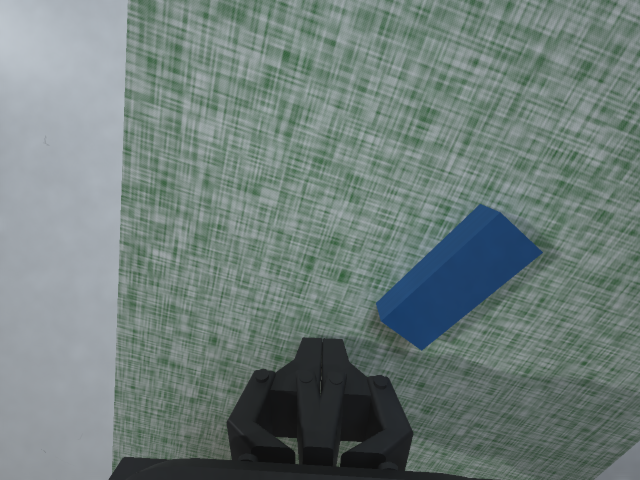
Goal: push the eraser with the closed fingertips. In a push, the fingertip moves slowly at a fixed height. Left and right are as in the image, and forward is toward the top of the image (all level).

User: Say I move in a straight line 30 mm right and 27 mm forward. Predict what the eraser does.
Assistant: It slides along with almost no turn.
